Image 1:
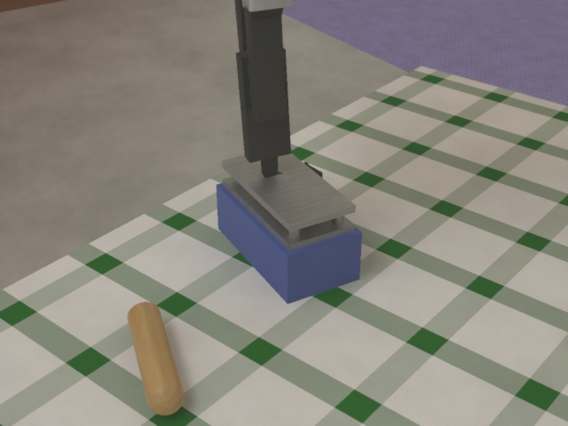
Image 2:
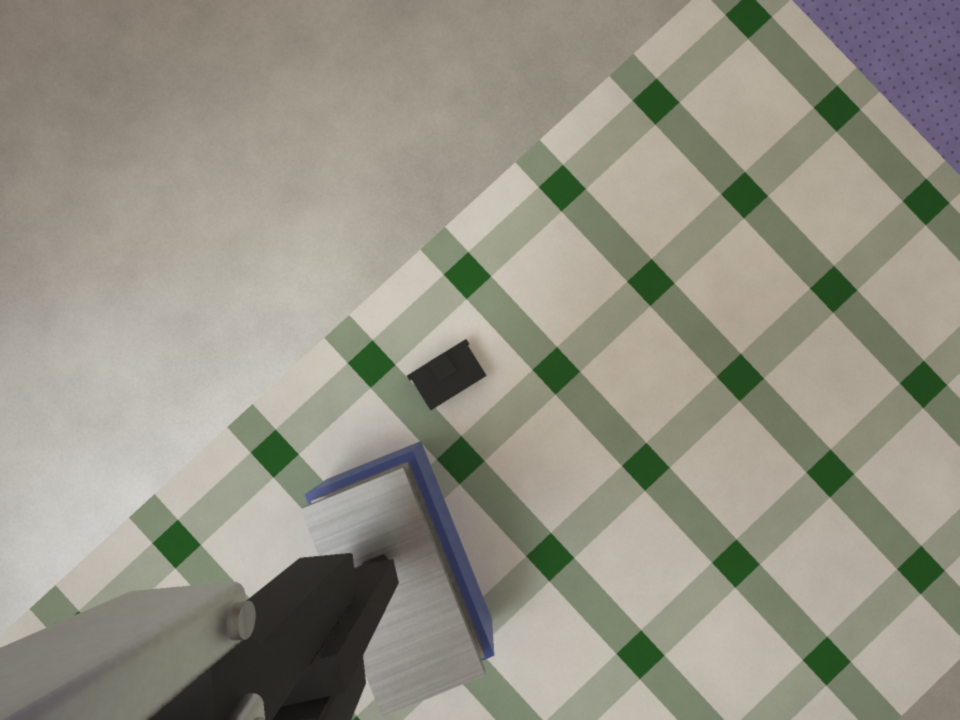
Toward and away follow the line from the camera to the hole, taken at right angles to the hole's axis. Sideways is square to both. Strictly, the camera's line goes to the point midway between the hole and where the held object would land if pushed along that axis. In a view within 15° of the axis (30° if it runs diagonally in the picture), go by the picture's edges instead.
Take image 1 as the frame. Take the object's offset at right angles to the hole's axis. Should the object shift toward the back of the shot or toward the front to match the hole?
Toward the back

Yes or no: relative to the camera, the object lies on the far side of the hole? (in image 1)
No

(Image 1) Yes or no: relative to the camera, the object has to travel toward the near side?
No

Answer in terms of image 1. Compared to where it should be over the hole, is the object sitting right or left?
left

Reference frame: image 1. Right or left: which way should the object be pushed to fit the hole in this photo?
It should be pushed to the right.

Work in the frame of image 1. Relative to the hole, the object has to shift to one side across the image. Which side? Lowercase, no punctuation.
right

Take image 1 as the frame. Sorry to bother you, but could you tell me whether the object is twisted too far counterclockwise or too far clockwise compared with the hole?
Clockwise

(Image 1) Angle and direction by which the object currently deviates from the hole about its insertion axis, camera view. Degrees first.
8° clockwise

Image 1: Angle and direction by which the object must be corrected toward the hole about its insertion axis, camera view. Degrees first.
8° counterclockwise

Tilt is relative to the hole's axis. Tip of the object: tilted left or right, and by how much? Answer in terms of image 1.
Right by 3°

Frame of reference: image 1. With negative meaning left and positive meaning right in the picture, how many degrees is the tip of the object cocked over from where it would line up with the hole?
3°

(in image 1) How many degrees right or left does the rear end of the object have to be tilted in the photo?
3° right.
